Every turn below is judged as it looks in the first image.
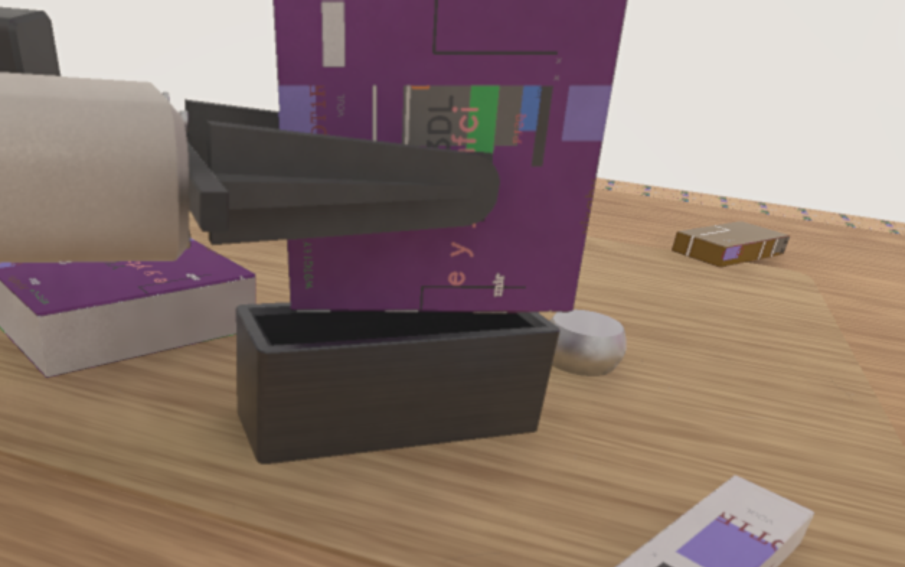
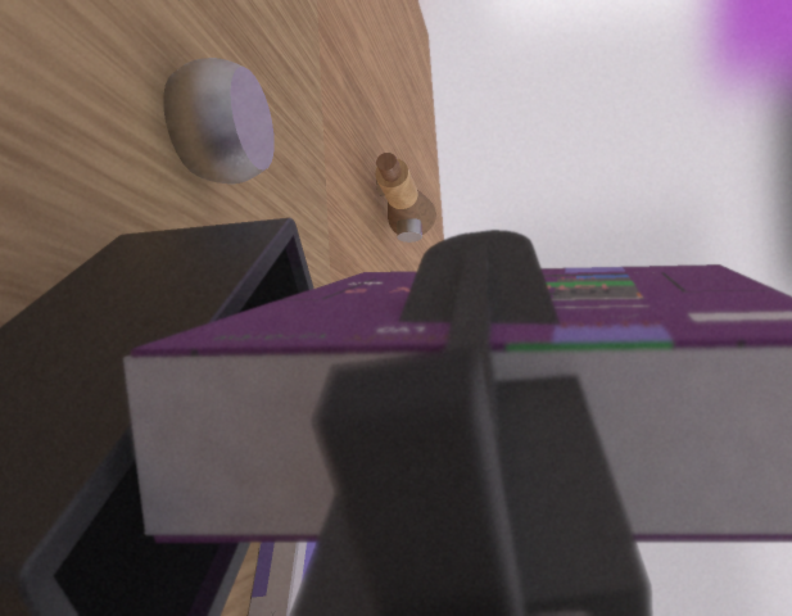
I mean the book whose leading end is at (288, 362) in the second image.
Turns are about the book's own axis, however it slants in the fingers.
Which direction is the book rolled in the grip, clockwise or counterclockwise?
Clockwise

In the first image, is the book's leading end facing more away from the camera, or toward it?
Away
